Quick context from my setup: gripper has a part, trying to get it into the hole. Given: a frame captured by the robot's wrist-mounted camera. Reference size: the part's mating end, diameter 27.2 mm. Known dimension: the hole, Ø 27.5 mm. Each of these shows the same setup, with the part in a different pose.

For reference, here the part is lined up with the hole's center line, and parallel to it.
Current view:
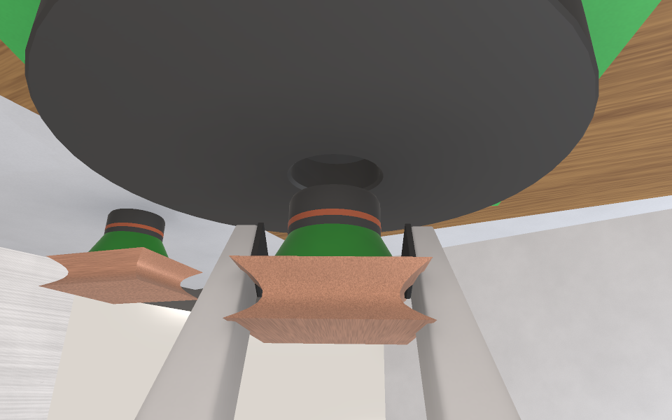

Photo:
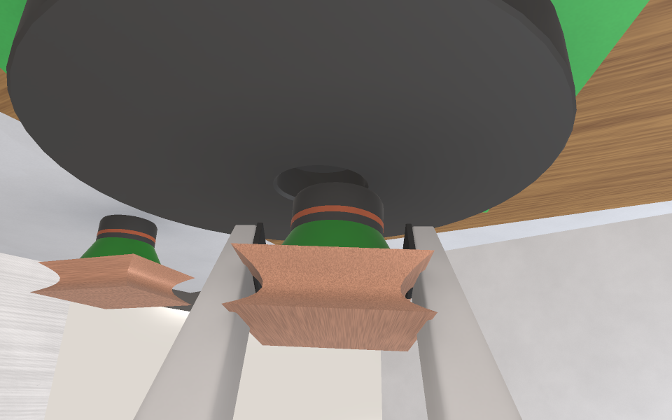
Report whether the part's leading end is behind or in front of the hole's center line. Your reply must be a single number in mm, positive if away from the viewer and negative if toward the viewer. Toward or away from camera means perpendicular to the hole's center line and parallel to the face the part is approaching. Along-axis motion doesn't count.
-1.3

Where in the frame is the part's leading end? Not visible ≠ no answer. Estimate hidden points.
(338, 202)

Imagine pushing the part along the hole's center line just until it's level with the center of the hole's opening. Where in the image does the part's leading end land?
(338, 185)

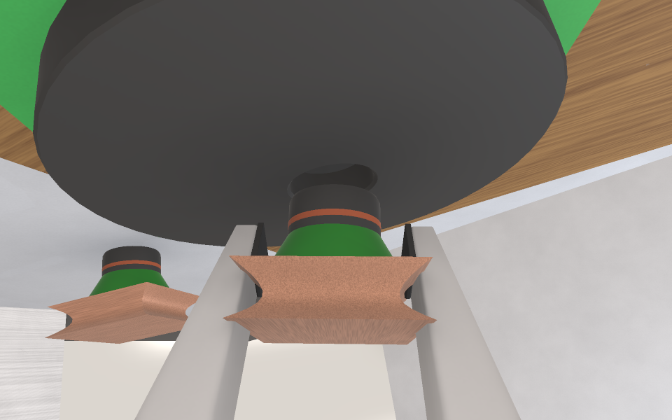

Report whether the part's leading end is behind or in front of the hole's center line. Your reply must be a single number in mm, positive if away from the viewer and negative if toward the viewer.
-7.2

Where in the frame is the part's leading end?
(334, 202)

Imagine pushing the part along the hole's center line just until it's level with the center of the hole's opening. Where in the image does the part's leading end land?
(330, 176)

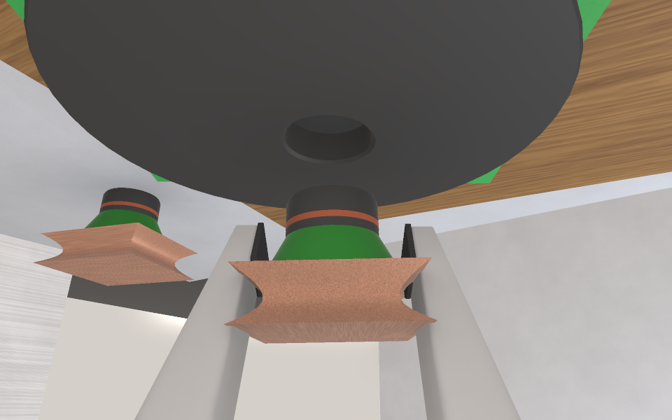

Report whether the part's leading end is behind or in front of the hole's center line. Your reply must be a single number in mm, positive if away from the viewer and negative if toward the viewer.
+1.9

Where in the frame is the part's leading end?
(331, 202)

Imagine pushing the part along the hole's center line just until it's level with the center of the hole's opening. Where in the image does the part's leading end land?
(332, 145)

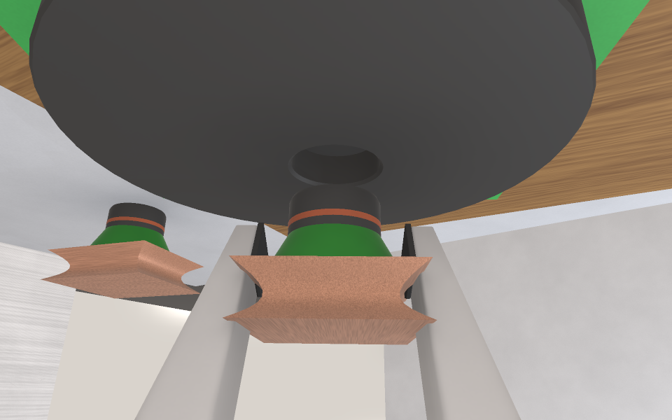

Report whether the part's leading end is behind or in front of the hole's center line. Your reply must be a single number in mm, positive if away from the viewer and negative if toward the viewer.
-0.1

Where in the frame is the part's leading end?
(334, 202)

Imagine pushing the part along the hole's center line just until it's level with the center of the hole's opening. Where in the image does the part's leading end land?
(335, 168)
